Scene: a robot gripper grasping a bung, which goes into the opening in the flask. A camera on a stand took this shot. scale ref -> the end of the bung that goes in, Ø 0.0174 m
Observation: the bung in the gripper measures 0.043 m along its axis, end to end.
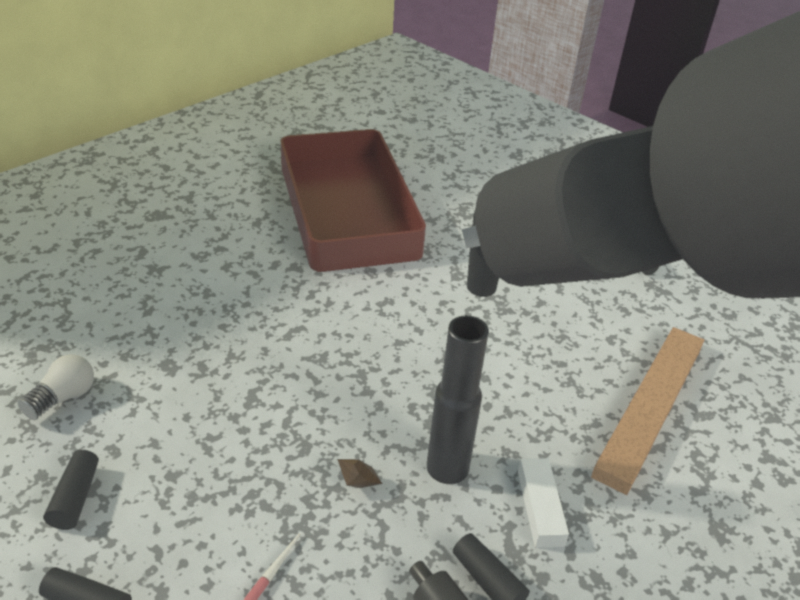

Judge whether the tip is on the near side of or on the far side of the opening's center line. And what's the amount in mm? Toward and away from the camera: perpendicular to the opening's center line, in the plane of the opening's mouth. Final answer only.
3.5 mm to the far side
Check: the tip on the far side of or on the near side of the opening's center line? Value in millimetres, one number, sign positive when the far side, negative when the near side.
3.5
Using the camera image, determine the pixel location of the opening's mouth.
[468, 328]
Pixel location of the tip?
[481, 287]
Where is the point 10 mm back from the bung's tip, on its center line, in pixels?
[484, 271]
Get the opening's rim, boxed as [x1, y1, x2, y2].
[451, 317, 485, 339]
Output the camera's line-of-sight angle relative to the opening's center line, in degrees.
48
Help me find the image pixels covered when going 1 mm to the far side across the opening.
1.3
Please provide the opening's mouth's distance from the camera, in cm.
42.8 cm
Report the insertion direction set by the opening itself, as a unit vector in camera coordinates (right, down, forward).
[-0.06, 0.76, 0.65]
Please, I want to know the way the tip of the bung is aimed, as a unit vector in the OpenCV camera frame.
[-0.06, 0.76, 0.65]
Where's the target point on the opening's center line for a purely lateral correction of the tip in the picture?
[474, 290]
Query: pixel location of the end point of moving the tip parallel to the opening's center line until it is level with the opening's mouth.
[475, 324]
